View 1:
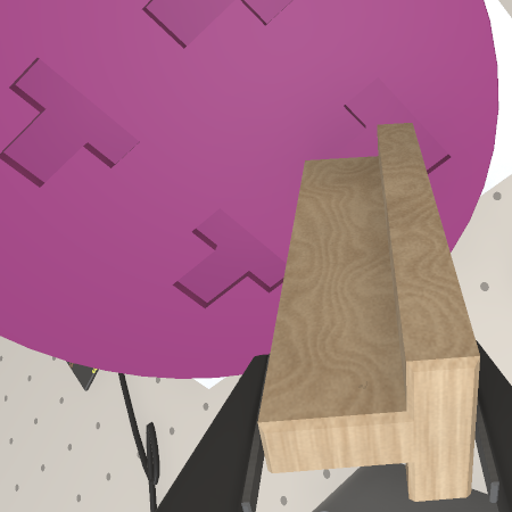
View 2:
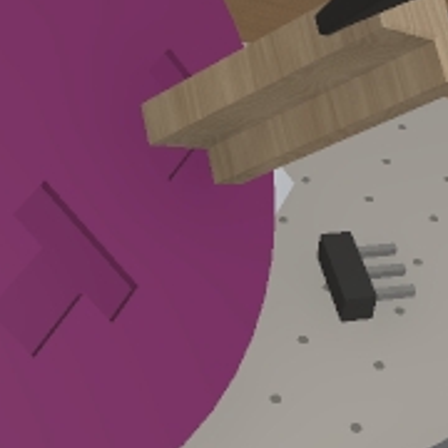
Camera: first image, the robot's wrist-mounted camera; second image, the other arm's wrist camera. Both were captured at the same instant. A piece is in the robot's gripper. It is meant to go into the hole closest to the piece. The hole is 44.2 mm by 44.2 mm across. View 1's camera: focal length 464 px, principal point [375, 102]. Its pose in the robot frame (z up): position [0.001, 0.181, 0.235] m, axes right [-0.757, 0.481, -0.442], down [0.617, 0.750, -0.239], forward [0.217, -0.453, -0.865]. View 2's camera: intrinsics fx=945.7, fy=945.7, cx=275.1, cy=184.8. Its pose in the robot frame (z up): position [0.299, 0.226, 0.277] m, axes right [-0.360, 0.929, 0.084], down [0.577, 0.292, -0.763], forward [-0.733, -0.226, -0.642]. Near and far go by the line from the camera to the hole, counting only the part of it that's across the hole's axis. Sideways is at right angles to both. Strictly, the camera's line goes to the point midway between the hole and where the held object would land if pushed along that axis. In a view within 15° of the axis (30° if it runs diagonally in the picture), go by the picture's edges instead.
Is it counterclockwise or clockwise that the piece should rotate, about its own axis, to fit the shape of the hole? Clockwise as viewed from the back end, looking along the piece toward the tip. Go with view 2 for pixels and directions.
counterclockwise
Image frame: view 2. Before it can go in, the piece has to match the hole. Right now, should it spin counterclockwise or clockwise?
counterclockwise
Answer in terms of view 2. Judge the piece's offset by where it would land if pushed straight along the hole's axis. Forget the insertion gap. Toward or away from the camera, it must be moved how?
Away from the camera
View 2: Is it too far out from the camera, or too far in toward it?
Too far in toward the camera, 6.2 mm.
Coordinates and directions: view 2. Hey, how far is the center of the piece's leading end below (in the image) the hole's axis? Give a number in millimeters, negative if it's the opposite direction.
+1.9
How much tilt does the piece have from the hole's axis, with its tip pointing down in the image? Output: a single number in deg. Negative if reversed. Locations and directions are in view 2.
-1
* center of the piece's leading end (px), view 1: [360, 172]
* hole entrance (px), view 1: [372, 153]
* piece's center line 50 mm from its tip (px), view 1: [363, 265]
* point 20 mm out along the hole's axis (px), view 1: [373, 180]
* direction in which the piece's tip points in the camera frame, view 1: [-0.05, -0.39, 0.92]
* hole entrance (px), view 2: [180, 126]
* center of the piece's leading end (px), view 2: [186, 129]
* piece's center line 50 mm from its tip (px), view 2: [294, 75]
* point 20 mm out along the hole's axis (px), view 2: [219, 105]
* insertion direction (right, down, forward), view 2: [-0.72, 0.32, 0.61]
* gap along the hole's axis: 6.8 mm
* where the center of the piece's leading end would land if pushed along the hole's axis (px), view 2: [173, 136]
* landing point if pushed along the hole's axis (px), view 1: [360, 163]
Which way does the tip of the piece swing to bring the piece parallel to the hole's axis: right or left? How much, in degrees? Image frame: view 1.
right, 1°
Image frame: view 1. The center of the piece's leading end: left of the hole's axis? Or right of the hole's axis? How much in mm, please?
left, 4.8 mm
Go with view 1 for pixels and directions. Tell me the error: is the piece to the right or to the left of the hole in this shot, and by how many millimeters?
To the left, 4.8 millimeters
